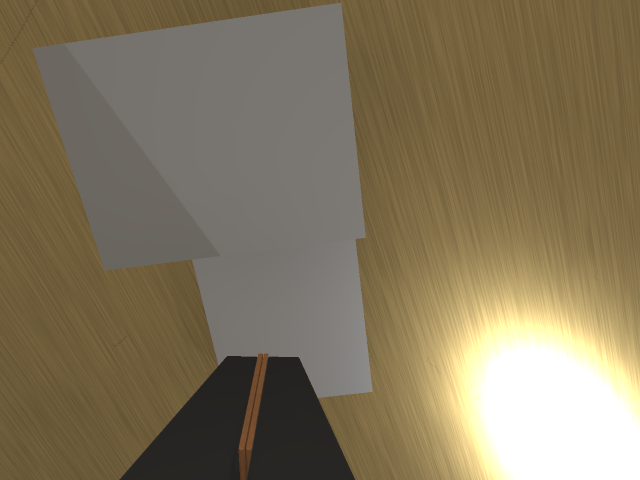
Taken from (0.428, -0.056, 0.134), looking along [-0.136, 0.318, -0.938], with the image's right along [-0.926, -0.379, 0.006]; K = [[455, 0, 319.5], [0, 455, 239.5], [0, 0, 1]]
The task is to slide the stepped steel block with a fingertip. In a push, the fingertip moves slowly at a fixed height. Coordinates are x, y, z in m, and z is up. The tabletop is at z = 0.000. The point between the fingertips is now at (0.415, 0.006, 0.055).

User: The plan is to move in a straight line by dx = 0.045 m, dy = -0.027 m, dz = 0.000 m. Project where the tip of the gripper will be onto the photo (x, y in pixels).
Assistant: (79, 196)

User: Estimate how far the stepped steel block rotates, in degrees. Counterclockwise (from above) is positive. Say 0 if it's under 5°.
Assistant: -20

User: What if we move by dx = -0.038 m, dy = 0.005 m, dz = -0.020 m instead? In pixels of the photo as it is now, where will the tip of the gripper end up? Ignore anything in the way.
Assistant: (398, 397)

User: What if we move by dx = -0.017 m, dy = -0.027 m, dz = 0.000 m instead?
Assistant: (393, 308)
